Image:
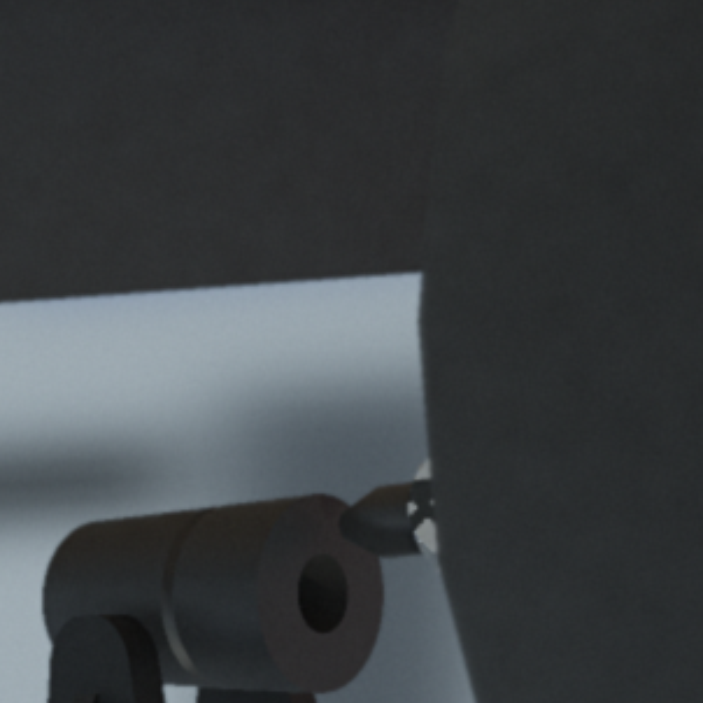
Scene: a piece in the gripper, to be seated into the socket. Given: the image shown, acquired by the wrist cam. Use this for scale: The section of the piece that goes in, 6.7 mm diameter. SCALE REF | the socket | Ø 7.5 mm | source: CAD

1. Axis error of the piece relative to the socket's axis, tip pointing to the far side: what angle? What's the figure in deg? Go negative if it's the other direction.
0
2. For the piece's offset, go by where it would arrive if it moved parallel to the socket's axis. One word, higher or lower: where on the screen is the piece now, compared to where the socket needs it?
higher
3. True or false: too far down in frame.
False
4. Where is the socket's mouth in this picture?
[323, 593]
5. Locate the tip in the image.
[348, 525]
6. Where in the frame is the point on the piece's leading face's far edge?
[358, 524]
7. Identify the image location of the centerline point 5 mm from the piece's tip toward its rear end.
[398, 520]
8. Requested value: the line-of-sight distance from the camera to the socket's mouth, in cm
11.4 cm
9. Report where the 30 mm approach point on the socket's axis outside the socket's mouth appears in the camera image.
[687, 580]
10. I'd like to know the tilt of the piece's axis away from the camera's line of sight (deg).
55°
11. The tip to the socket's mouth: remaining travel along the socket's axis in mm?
2.2 mm
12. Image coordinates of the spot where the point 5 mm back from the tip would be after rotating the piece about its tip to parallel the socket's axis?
[398, 520]
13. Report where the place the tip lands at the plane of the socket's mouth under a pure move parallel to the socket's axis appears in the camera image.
[327, 527]
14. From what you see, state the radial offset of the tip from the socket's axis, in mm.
6.3 mm
